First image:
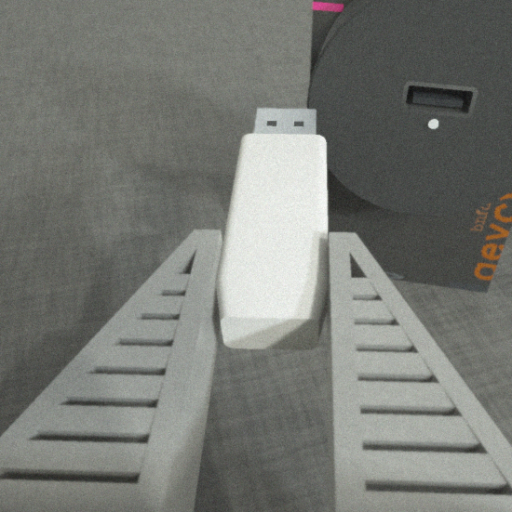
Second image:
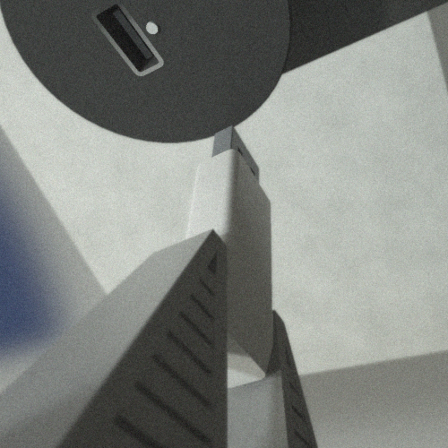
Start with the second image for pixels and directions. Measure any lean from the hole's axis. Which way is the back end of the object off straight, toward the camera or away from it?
Toward the camera, by 10°.
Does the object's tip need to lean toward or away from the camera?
It needs to lean toward the camera.
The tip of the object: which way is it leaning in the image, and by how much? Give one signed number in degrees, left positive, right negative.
-2°
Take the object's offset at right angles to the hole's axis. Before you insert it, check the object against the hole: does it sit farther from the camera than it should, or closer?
Farther
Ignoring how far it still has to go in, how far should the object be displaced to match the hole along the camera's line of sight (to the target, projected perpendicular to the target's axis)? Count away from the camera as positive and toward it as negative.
-18.5 mm
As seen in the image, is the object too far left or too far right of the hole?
Too far right
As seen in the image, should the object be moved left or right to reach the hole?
Left
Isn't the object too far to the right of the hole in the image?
Yes
